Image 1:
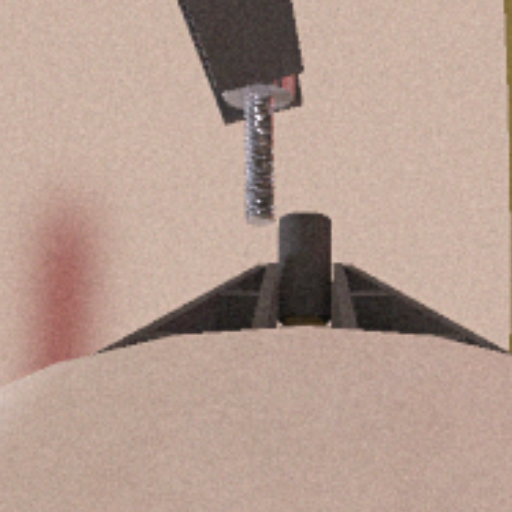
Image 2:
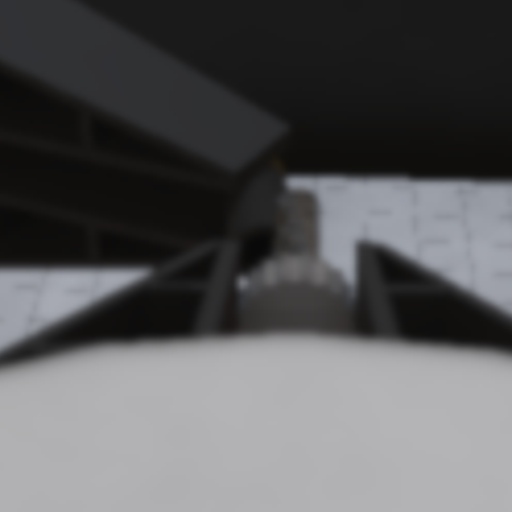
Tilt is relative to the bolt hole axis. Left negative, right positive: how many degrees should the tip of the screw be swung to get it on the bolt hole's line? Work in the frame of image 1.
-1.6°
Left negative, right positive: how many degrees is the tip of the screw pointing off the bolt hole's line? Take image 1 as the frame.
1.6°
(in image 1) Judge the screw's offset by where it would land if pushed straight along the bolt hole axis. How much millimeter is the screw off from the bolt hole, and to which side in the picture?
9 mm to the left
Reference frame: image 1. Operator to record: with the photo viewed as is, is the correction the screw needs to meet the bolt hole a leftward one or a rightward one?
Rightward
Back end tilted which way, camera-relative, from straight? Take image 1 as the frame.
Toward the camera.
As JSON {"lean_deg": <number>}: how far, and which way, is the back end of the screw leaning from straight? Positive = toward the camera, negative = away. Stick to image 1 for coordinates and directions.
{"lean_deg": 5.4}
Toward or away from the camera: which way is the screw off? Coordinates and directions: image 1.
Away from the camera
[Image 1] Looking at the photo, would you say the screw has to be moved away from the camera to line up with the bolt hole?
No
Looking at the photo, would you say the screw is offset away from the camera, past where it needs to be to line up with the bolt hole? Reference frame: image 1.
Yes
